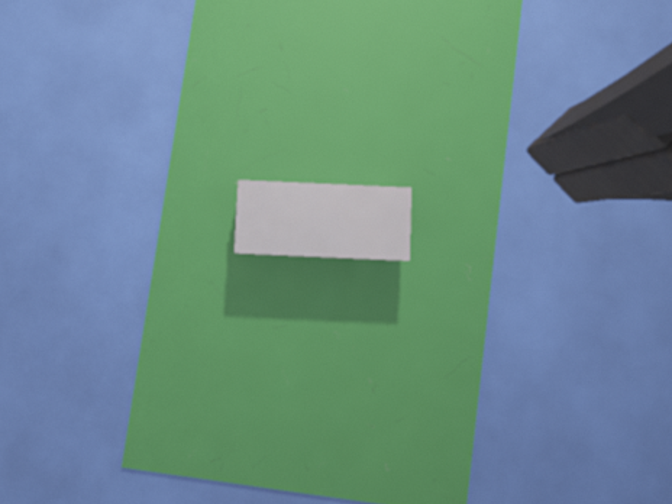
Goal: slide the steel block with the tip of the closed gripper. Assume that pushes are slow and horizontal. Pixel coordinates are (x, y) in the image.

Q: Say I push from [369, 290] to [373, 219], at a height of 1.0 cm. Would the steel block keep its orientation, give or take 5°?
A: No
